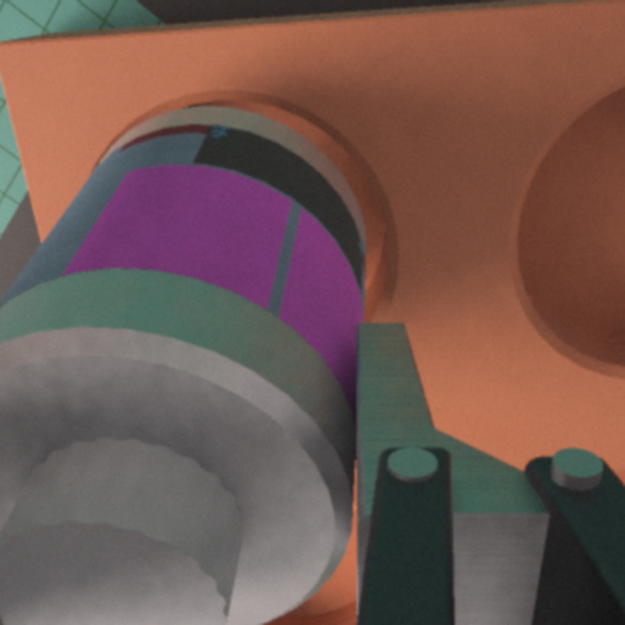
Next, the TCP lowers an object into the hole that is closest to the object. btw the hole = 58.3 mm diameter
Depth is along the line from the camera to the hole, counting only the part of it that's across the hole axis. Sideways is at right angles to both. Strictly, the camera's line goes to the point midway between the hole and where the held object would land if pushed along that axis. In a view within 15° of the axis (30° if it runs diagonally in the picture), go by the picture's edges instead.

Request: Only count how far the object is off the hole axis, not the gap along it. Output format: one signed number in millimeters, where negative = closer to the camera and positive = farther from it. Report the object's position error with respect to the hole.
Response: -5
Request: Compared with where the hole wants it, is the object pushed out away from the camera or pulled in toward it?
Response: Pulled in
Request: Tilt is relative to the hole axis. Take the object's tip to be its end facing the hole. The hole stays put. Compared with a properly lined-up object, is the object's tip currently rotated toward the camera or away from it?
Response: The tip is rotated 11° toward the camera.
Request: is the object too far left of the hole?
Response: yes
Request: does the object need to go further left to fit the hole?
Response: no
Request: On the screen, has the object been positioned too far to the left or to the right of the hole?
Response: It has been positioned too far to the left.
